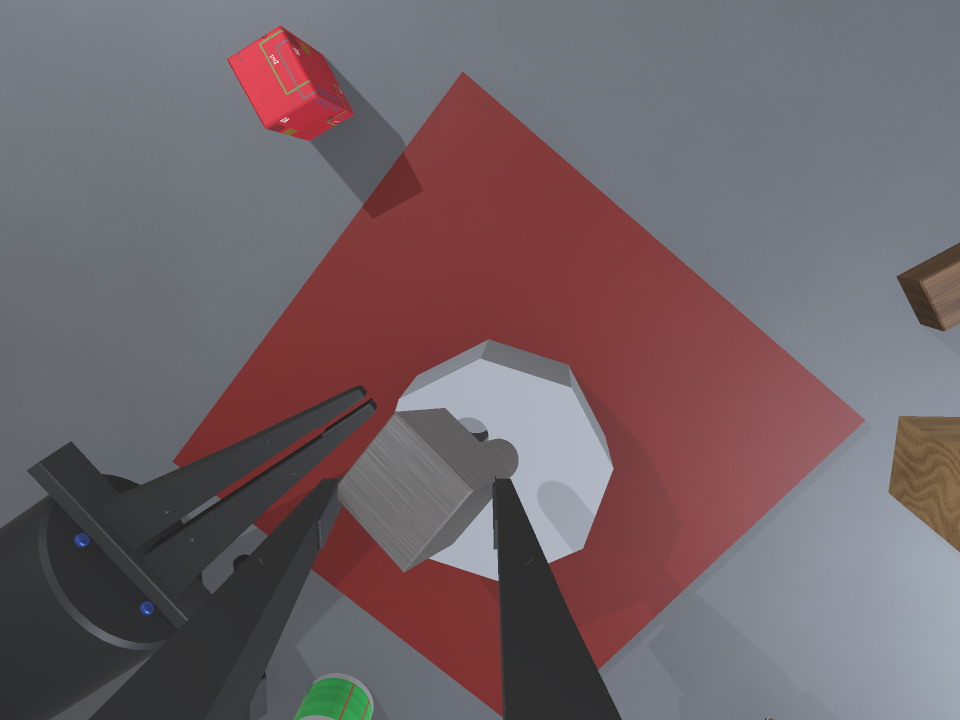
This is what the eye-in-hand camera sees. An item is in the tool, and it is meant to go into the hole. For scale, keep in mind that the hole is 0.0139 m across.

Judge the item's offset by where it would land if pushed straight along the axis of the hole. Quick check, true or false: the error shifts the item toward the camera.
True
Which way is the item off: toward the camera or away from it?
Toward the camera, 3.4 mm.
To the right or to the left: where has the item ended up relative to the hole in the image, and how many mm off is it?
To the right, 11.9 mm
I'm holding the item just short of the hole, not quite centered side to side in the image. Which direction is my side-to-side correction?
Leftward.
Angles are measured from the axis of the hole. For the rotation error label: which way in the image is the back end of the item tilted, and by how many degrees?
Left, 18°
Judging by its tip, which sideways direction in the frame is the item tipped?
Right
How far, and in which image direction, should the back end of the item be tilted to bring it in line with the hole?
18° to the right
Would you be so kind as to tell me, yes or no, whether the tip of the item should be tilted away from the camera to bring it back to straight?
No
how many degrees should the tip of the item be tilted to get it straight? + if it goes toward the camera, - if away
+11°
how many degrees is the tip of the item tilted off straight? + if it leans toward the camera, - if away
-11°
